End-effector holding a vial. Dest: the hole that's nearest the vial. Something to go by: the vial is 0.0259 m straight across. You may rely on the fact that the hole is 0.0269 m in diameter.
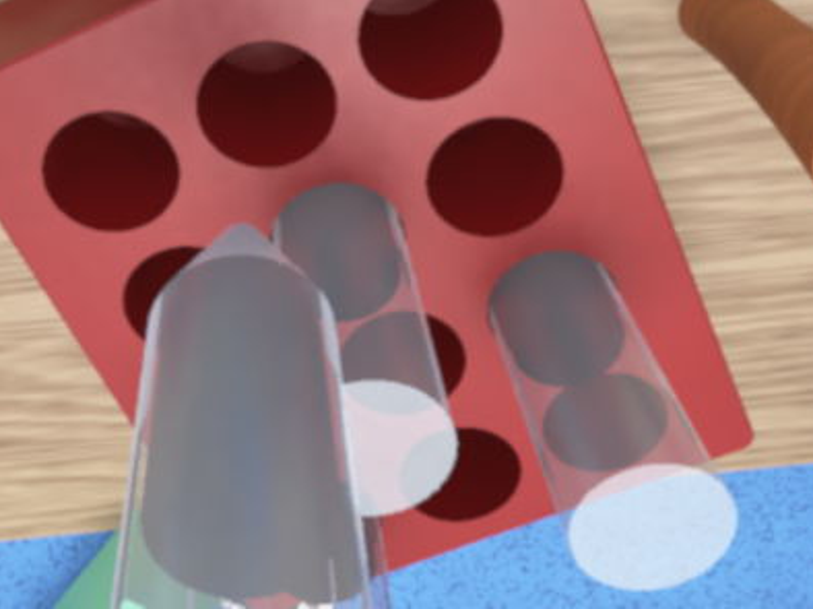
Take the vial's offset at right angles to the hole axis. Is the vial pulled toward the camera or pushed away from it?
pushed
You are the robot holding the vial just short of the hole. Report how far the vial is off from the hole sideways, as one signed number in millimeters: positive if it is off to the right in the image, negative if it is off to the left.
-5.0 mm
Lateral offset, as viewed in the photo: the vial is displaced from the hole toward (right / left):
Left
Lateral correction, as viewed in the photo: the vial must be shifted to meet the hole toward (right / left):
Right
